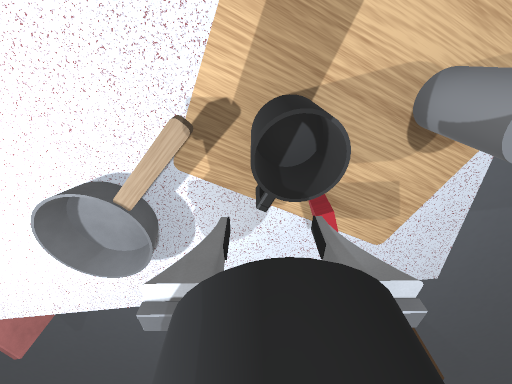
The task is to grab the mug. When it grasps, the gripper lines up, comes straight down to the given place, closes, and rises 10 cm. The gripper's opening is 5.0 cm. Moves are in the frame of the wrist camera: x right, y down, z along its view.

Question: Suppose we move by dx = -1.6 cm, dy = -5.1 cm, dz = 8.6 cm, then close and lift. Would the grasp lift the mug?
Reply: Yes.
